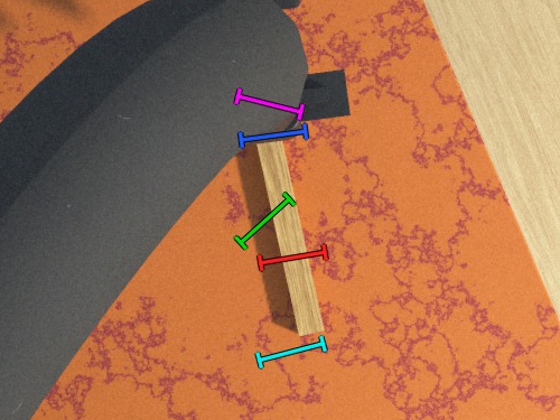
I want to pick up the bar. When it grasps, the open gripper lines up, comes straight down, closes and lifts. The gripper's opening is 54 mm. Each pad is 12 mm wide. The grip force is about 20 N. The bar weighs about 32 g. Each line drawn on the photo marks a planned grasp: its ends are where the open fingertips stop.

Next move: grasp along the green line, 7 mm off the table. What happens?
A finger hits the bar on the way in.
